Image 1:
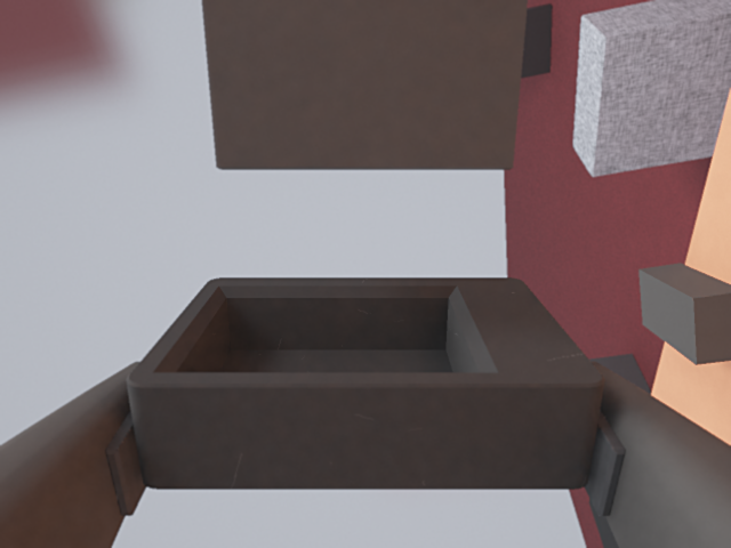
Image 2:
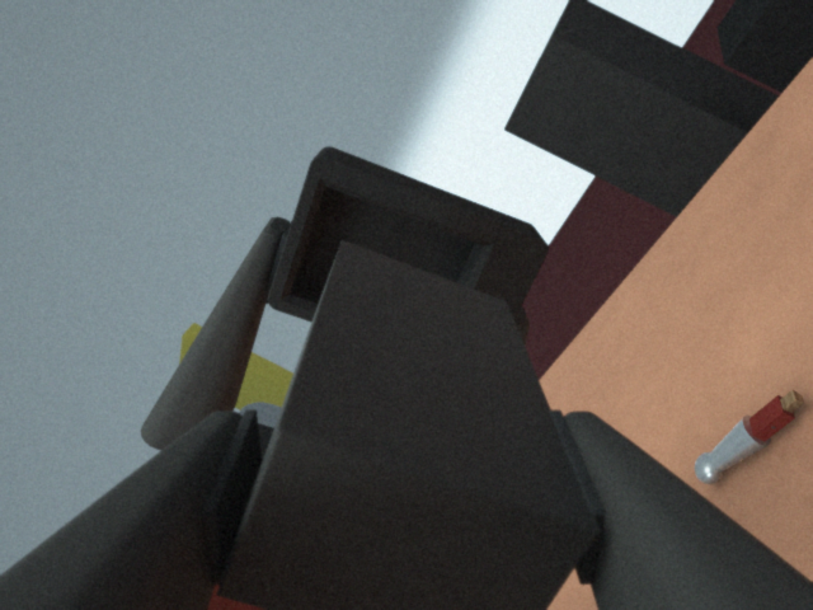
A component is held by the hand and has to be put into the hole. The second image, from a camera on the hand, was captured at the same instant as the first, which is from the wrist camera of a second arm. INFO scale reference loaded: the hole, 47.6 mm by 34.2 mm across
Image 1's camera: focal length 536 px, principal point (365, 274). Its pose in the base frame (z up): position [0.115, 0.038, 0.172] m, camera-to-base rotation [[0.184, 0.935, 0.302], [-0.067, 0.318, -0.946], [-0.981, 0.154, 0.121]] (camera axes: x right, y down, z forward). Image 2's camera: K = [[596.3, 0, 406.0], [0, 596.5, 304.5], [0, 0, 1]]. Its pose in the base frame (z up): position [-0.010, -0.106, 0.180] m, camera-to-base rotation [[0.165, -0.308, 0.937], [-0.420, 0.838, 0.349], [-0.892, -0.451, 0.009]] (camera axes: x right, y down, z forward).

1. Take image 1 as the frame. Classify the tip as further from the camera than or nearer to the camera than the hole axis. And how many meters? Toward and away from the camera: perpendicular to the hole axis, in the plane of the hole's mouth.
0.000 m
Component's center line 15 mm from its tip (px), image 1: (365, 61)
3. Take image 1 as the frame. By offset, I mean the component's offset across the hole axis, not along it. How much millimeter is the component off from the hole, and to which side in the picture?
6 mm to the right
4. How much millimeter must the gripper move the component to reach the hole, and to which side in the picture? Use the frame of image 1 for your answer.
6 mm to the left
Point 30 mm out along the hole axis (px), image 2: (381, 314)
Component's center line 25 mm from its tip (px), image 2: (403, 371)
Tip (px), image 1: (365, 158)
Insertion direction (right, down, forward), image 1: [0.00, 0.95, 0.32]
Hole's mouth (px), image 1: (332, 321)
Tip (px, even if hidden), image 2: (403, 321)
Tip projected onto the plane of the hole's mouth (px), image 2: (404, 279)
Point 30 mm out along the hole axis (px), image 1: (329, 153)
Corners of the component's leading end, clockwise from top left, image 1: (220, 169), (258, 150), (473, 150), (509, 170)
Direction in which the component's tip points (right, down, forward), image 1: [0.00, 0.95, 0.32]
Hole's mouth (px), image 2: (384, 272)
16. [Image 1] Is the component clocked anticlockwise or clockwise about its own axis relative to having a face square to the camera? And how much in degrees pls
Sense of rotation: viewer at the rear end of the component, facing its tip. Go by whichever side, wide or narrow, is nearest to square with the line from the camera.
1° clockwise
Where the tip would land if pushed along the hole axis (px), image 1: (365, 321)
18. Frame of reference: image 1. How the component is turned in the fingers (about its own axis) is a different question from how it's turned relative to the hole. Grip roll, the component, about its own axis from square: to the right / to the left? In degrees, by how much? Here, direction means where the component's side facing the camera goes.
21° left
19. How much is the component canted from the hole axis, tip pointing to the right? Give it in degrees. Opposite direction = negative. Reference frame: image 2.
0
